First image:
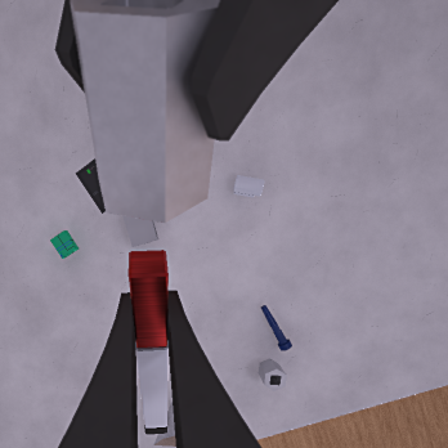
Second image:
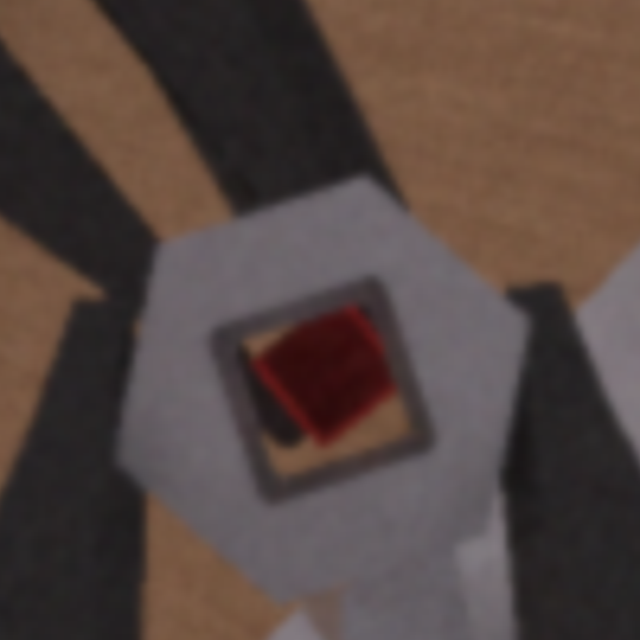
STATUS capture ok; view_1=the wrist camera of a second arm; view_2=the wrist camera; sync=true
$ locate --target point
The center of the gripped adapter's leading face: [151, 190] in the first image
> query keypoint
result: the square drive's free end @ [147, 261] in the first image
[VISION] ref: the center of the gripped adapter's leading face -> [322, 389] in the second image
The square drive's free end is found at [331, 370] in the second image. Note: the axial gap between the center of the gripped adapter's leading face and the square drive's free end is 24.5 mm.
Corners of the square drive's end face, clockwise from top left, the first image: [131, 251], [163, 249], [165, 272], [131, 273]
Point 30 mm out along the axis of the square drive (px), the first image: [143, 173]
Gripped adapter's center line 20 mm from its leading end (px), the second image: [322, 389]
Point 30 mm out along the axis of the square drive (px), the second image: [333, 366]
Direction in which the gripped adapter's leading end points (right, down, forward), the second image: [-0.04, 0.04, 1.00]
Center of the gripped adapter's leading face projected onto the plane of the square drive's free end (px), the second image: [322, 388]
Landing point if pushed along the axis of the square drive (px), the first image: [153, 259]

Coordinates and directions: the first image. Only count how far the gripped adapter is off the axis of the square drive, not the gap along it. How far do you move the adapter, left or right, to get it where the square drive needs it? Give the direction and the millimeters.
2.0 mm left

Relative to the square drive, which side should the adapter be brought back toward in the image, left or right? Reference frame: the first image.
Left

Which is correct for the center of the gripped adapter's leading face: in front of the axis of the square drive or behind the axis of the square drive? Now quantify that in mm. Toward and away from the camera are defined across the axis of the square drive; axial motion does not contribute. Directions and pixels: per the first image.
Behind, 1.0 mm

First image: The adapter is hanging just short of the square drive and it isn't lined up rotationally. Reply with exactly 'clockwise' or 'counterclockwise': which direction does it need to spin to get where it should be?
counterclockwise

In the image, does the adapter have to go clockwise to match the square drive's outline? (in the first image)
No.
